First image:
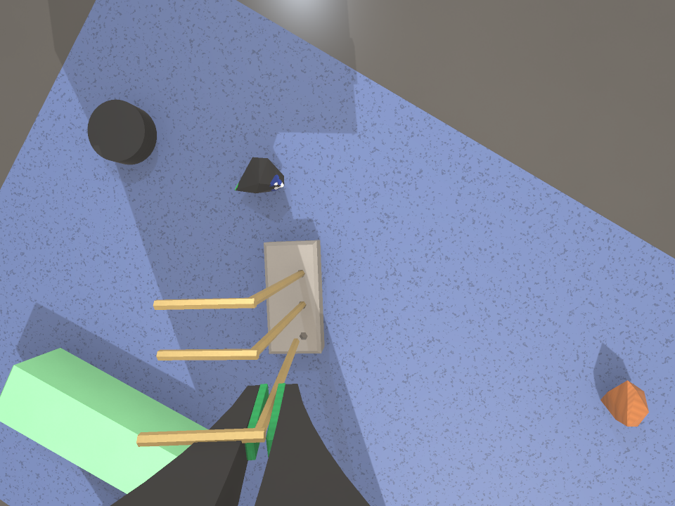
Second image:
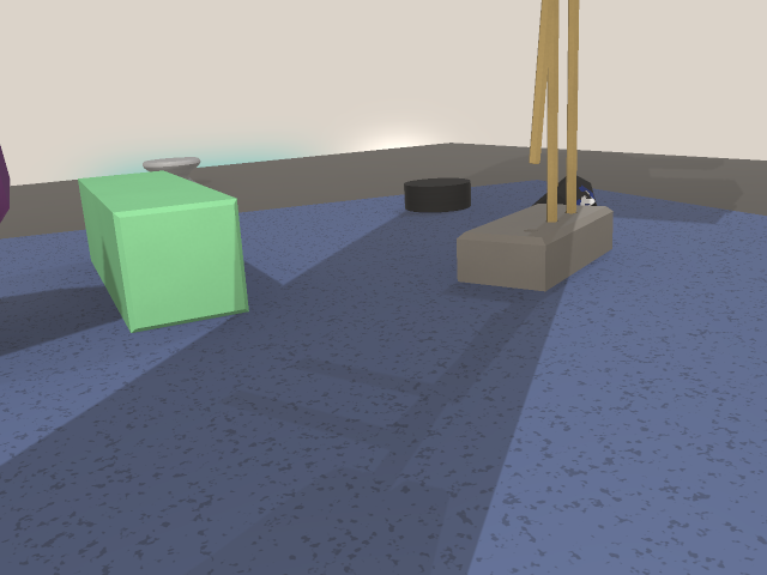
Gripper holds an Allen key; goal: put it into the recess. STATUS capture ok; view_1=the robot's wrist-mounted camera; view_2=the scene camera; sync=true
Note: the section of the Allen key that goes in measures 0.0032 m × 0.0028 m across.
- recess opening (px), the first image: (303, 336)
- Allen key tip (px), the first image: (296, 341)
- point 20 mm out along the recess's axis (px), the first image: (295, 348)
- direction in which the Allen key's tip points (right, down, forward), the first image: [0.01, -0.06, 1.00]
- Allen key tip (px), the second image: (534, 163)
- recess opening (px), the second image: (530, 230)
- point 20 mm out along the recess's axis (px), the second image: (530, 156)
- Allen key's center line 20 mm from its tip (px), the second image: (540, 86)
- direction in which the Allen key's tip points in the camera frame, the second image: [-0.02, 0.95, 0.31]
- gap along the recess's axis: 18 mm
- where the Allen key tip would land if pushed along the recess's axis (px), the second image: (534, 229)
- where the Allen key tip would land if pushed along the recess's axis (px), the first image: (303, 331)
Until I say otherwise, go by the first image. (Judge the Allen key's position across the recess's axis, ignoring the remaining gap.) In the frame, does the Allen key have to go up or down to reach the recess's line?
It has to go down in the frame.
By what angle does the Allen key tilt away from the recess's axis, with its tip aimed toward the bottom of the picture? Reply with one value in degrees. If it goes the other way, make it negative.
0
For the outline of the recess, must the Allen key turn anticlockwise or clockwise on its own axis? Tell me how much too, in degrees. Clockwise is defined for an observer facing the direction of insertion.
Unclear from this view: somewhere between 26 deg clockwise and 10 deg anticlockwise. I'd look again from closer, or from another side.
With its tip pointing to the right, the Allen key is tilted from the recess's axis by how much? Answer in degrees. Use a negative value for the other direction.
-5
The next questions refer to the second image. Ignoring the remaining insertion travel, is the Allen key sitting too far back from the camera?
Yes.
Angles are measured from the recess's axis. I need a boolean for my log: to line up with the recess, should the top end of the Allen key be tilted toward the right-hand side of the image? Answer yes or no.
no
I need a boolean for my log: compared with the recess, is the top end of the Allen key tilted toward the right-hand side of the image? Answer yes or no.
yes
